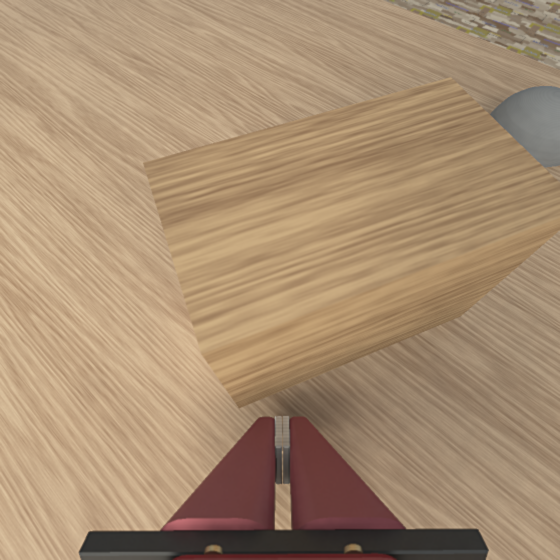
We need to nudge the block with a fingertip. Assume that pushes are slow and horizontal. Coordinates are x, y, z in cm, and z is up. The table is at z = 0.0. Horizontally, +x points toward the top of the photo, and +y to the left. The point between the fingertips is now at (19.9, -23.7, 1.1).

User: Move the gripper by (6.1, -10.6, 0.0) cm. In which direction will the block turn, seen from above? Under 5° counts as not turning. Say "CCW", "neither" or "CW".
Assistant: neither
